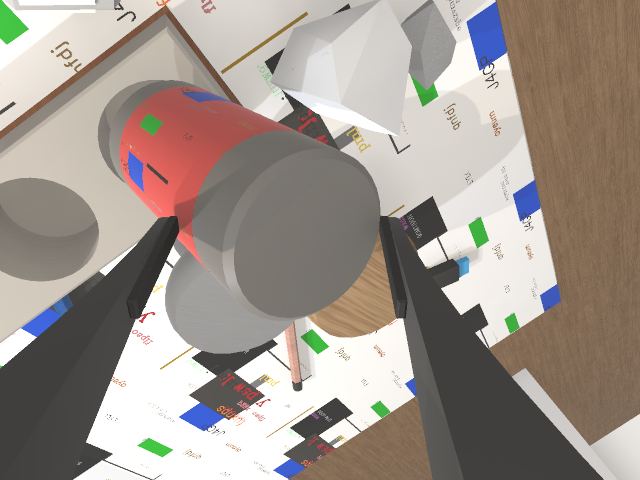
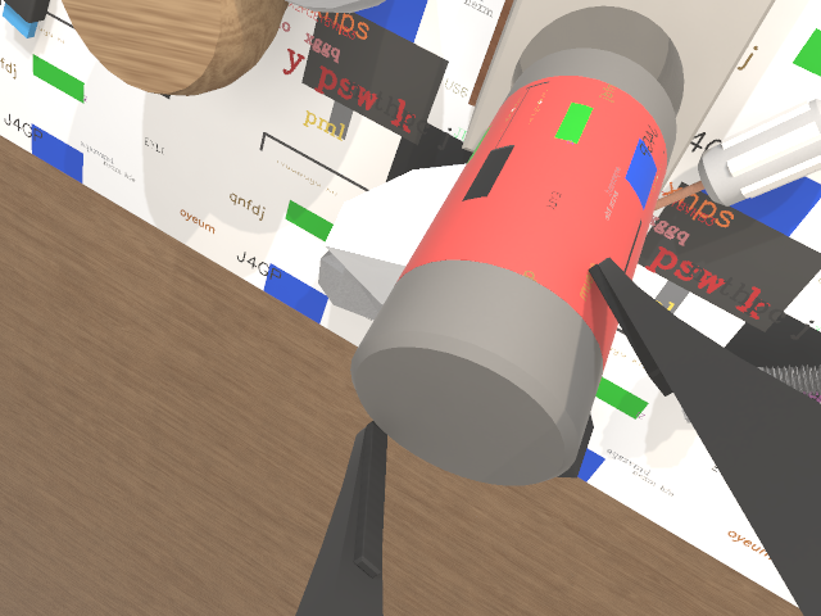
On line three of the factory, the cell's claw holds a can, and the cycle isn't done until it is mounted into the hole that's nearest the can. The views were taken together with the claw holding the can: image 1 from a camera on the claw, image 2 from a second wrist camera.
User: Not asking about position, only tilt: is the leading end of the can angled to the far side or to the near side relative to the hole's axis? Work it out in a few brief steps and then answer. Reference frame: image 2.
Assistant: Leading end at (588, 124)
50 mm back along its center line: (536, 241)
If it were straight, that would be at (591, 210)
The difference has a component of 33.5 px to the far side
At about 3.79 px/mm, that's 33.5 / 3.79 = 8.8 mm
Its back end leans asin(8.8 / 50) = 10° that way, so its leading end points to the near side
Final answer: near side
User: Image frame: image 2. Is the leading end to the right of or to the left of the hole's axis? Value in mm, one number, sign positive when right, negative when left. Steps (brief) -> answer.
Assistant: Leading end at (588, 124), hole at (594, 94)
Gap along the axis ≈ 11.2 mm
Pushed straight in, it lands at (588, 109)
Its miss has a component of 6.7 px left
Scale that way ≈ 3.58 px/mm
Offset = 6.7 / 3.58 = 1.9 mm
Final answer: -1.9
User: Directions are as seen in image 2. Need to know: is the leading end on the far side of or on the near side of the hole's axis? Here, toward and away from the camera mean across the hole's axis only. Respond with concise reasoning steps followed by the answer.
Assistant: Image 2: leading end at (588, 124), hole at (594, 94)
Image 1: leading end at (170, 141), hole at (161, 139)
Let g be the gap along the axis, d the offset away from image 2's camera, and s the offset to the right in image 2
s ≈ -1.9 mm
In image 2 it looks 7.7 mm out along the axis: 0.34 g + 0.94 d + 0.01 s = 7.7
In image 1 it looks 0.6 mm out along the axis: 0.3 g - 0.86 d - 0.4 s = 0.6
Solving: g = 11.3 mm, d = 4.1 mm
Final answer: far side
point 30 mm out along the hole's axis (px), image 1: (162, 165)
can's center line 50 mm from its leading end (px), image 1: (223, 179)
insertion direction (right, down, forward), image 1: [-0.26, -0.46, 0.85]
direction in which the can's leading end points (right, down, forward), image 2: [0.40, -0.71, 0.58]
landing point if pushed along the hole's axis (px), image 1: (169, 132)
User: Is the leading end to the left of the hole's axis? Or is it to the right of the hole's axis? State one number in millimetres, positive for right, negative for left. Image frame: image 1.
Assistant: 3.5
